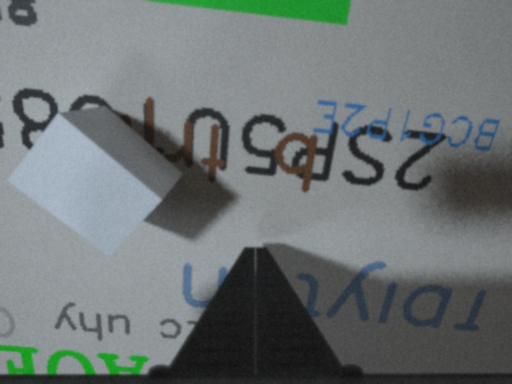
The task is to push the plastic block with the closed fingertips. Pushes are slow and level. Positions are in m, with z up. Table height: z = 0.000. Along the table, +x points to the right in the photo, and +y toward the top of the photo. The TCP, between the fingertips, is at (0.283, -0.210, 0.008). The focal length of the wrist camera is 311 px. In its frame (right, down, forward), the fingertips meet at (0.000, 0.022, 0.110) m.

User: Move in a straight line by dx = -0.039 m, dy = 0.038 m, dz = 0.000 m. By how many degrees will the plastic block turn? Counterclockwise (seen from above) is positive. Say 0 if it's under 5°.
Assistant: 32

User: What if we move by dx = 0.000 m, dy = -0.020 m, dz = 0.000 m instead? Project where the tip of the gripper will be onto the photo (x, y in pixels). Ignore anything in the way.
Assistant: (255, 300)
